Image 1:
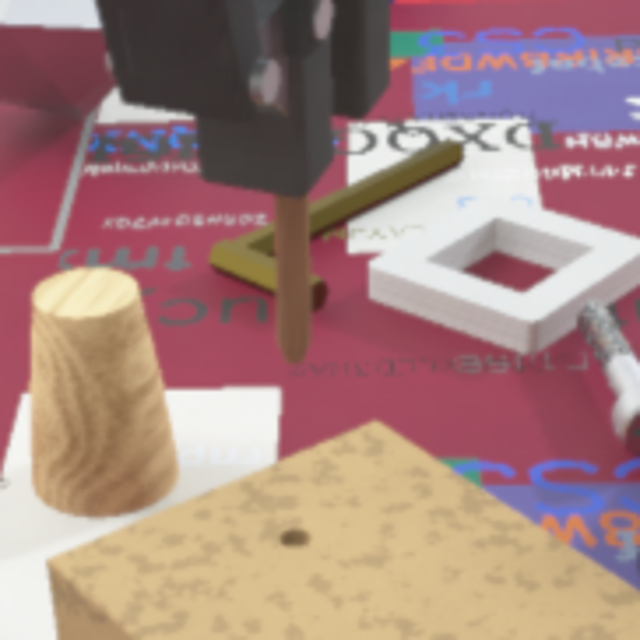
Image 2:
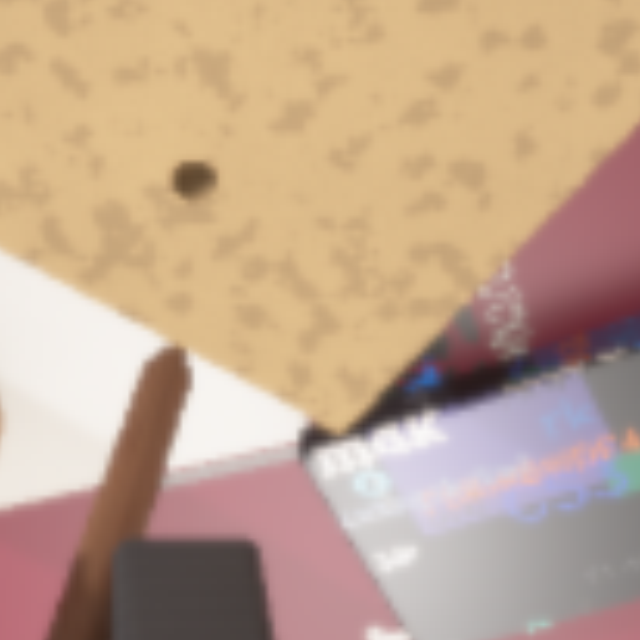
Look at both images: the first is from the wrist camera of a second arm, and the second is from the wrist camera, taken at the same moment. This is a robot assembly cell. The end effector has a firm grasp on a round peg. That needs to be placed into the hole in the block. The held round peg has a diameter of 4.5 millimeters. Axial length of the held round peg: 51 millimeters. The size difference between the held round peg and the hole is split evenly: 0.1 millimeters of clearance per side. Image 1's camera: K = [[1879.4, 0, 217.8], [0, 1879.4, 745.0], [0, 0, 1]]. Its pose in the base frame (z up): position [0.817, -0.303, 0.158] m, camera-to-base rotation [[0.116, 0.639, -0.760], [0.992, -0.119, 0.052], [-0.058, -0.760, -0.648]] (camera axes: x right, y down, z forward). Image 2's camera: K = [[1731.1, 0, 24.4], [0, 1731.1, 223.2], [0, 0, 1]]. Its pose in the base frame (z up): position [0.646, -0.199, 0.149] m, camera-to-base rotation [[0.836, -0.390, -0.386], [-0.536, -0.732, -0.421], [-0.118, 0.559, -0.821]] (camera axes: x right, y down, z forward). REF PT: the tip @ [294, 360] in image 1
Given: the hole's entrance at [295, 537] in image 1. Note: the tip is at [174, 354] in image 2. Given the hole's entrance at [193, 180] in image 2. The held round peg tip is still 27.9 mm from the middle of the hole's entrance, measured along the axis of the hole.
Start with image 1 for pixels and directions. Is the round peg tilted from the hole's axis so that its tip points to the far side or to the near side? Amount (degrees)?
near side, 10 degrees
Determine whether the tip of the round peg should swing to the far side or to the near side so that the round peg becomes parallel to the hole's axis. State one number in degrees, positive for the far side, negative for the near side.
10
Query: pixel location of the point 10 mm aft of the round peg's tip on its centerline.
[293, 285]
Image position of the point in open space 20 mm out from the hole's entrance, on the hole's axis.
[290, 414]
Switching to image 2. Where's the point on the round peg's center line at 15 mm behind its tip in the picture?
[132, 479]
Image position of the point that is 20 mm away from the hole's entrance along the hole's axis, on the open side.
[185, 304]
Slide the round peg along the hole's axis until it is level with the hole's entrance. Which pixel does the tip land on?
[187, 175]
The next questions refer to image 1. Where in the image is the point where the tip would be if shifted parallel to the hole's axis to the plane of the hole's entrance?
[300, 536]
